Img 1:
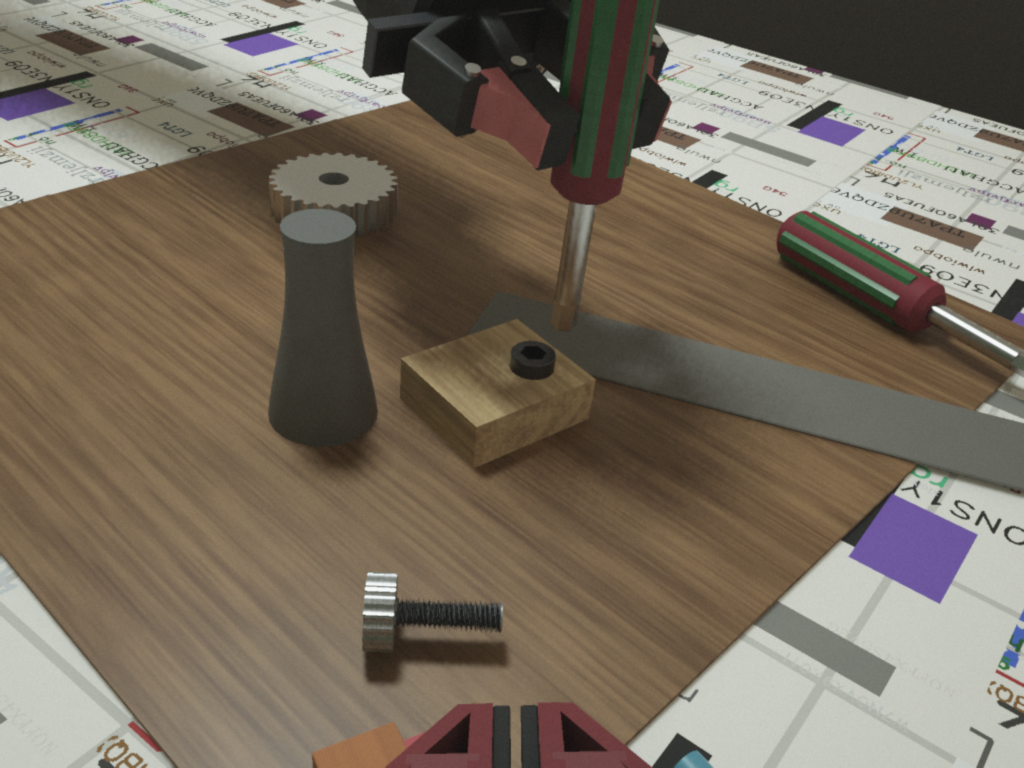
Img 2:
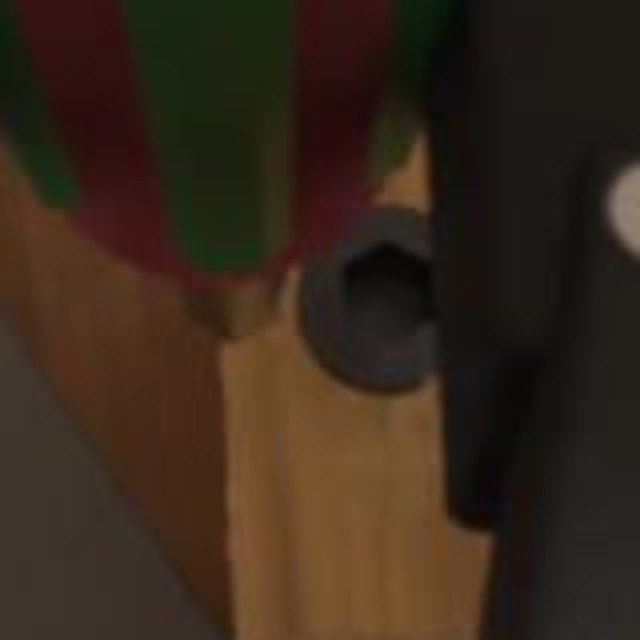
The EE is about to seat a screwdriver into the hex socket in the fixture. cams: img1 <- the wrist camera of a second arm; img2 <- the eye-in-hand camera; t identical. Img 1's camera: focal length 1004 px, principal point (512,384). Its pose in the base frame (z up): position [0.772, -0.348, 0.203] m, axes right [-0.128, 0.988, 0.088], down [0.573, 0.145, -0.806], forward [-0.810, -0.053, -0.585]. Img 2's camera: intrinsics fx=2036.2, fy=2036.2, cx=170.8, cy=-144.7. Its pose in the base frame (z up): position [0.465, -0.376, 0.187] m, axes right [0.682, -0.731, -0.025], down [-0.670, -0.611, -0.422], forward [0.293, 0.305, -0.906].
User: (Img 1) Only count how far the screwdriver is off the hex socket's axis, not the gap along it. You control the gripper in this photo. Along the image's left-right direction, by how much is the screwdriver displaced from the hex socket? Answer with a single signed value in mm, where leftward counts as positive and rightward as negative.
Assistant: -8.4 mm

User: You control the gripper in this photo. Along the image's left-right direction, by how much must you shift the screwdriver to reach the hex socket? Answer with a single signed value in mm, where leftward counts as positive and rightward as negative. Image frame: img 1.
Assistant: +8.4 mm

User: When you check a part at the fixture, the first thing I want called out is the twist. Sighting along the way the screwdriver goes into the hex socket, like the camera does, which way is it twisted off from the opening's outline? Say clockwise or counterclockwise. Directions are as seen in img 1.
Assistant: clockwise

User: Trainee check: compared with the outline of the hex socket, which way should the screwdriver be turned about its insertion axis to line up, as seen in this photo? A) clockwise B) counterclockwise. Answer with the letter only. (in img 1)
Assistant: B

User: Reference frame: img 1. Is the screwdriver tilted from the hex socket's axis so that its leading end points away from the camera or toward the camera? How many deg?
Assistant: 1 degree toward

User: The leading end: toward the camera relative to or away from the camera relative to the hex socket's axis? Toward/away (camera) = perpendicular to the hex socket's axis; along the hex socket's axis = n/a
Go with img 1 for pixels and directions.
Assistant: away

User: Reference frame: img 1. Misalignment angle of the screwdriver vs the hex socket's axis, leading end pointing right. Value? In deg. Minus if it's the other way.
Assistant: -1
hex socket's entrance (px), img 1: (533,352)
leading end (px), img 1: (563,326)
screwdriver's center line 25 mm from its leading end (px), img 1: (574,258)
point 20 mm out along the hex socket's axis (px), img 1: (539,299)
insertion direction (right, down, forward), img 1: [-0.09, 0.81, 0.58]
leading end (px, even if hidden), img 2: (235,294)
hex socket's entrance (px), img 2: (389,291)
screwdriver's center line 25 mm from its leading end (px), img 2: (226,211)
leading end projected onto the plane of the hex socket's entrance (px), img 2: (235,310)
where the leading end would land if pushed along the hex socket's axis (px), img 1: (561,340)

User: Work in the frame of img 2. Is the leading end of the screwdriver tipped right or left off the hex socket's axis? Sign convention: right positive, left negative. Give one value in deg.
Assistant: 1

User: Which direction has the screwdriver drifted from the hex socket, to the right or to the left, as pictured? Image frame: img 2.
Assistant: It has drifted to the left.

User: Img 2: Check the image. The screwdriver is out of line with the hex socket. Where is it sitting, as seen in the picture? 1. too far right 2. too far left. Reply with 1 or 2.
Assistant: 2
